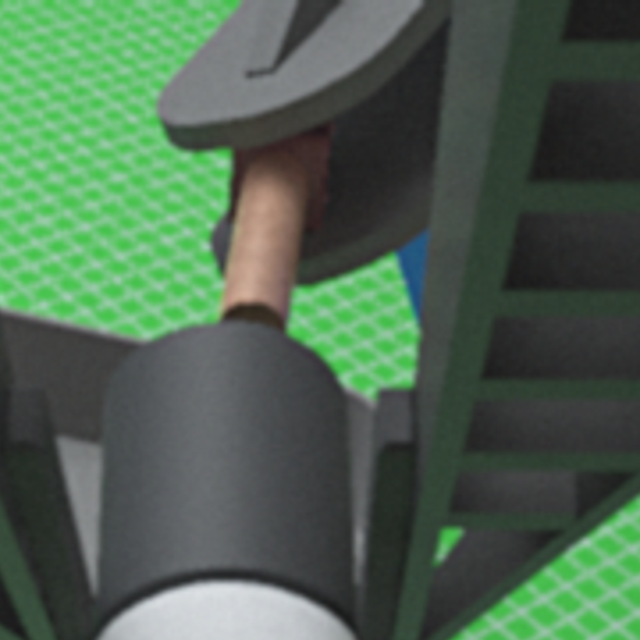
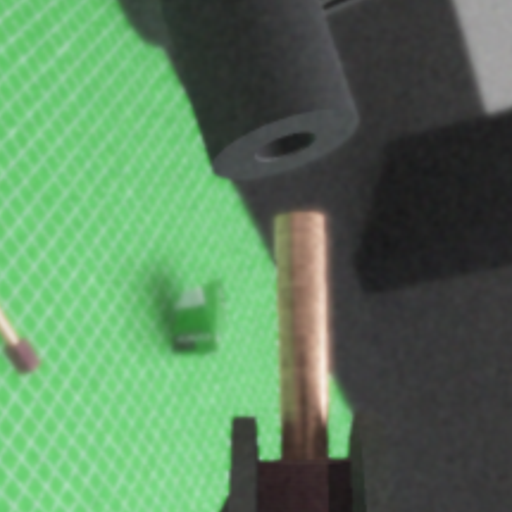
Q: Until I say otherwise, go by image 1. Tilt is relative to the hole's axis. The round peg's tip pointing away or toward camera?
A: toward

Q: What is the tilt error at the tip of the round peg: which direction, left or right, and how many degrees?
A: Left, 5°

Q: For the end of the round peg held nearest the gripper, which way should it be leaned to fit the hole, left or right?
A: left

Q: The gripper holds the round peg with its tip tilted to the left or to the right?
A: The tip is tilted to the left.

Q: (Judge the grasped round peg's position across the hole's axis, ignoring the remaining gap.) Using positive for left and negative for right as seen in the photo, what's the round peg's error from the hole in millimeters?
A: -2 mm

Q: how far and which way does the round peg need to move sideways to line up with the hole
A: 2 mm left

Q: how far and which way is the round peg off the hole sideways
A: 2 mm right
